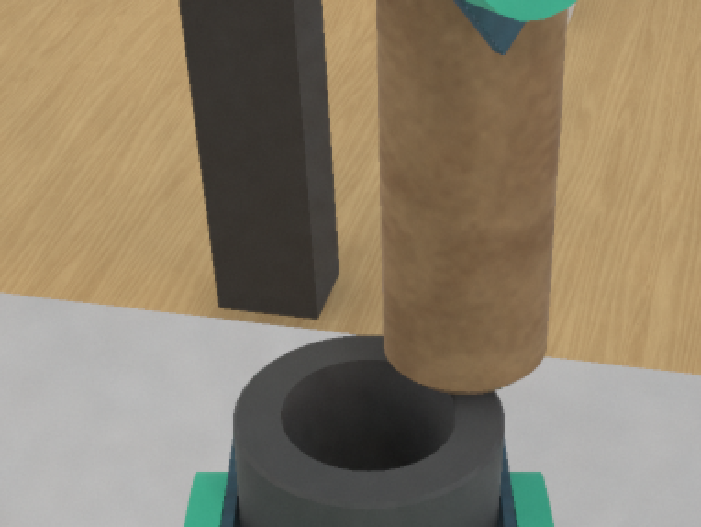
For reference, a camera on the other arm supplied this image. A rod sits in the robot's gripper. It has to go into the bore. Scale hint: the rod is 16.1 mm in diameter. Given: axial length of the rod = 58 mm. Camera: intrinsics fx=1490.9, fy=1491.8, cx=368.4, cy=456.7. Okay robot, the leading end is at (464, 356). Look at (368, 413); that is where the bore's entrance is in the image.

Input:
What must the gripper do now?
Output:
Shift the rod 0.91 cm left and 0.89 cm toward the camera. Then guide it straight in.
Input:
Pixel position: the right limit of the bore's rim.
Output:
(456, 415)
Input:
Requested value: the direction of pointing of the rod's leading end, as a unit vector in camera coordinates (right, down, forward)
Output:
[0.02, 0.77, 0.63]
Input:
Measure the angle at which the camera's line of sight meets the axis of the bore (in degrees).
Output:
51°
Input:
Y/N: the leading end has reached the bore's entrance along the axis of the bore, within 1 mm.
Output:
yes
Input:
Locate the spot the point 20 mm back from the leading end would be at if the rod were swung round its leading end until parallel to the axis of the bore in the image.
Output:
(473, 179)
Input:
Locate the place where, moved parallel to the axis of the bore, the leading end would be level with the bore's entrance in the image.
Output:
(464, 359)
